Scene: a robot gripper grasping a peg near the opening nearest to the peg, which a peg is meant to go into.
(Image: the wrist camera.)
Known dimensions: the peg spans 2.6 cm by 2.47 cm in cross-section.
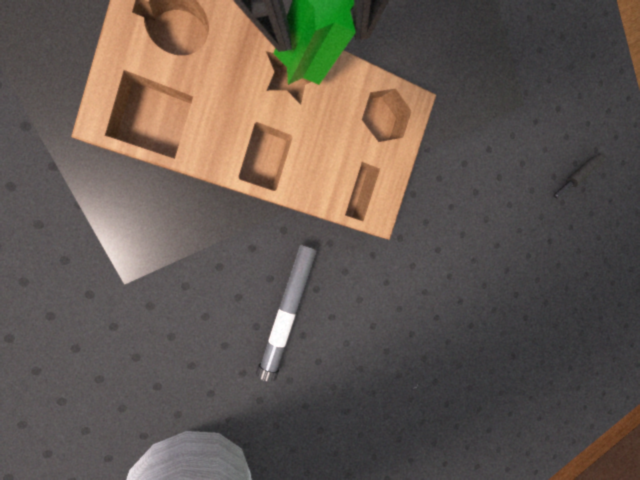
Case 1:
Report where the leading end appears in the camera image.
(300, 62)
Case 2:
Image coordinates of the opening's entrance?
(291, 73)
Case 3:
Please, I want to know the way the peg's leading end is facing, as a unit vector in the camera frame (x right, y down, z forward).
[-0.31, 0.05, 0.95]
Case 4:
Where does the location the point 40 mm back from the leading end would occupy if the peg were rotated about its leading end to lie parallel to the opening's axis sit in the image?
(323, 26)
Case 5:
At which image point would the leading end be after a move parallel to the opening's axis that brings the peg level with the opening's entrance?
(295, 71)
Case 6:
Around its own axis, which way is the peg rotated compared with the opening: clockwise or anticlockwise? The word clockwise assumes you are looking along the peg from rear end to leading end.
Anticlockwise
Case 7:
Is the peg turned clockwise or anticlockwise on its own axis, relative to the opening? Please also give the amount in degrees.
Anticlockwise, 24°
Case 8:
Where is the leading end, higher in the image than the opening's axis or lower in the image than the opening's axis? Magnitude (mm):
Higher, 1 mm
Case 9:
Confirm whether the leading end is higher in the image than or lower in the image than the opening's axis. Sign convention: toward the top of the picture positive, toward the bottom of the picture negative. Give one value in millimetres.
+1
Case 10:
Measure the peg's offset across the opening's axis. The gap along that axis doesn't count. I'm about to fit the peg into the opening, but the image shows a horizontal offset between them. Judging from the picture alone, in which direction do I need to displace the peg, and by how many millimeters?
Left, 2 mm.
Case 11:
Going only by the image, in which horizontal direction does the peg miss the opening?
Rightward
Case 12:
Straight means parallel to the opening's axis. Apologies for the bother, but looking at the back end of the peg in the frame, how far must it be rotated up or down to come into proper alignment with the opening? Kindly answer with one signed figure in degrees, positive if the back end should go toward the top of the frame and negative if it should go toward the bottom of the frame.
-10°
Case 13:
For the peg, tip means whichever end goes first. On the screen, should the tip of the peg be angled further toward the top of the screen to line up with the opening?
Yes
